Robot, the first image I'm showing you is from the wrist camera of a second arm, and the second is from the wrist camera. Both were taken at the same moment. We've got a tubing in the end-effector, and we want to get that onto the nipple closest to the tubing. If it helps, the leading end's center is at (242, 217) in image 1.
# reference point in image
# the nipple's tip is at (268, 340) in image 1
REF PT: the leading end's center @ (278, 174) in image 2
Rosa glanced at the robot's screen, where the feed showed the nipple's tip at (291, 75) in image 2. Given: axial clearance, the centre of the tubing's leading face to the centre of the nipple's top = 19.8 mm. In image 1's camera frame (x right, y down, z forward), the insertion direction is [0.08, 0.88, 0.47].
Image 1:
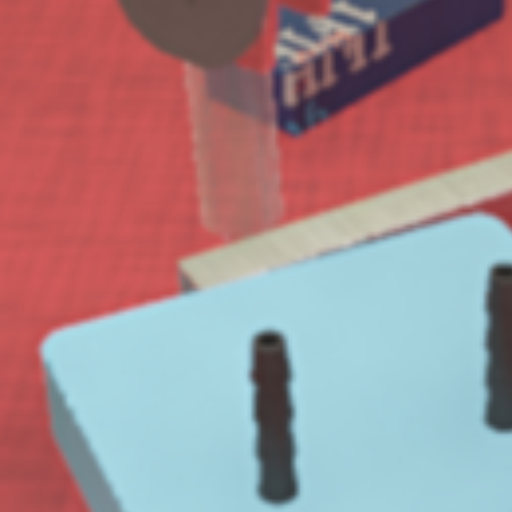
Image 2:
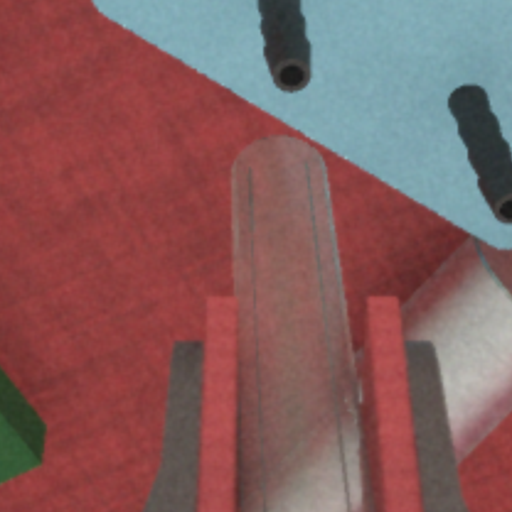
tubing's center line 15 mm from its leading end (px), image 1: (231, 108)
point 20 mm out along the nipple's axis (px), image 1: (260, 204)
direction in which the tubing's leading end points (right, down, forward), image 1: [0.10, 0.87, 0.49]
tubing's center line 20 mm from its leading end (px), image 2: (290, 313)
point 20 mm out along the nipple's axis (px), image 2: (309, 180)
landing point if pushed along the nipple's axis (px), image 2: (264, 71)
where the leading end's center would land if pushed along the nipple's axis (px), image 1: (251, 352)

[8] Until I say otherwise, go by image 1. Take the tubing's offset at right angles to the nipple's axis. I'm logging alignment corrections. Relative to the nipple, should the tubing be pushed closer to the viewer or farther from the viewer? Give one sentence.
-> It should be pushed farther from the viewer.

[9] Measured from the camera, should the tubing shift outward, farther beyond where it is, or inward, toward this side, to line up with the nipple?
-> Outward

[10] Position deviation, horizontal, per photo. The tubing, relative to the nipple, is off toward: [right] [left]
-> Left

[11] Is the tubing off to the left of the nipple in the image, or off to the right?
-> It's off to the left.

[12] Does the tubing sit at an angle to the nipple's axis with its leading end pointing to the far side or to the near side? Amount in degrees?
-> far side, 1.2°

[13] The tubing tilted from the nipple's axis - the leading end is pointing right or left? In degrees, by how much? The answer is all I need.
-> right, 1.2°
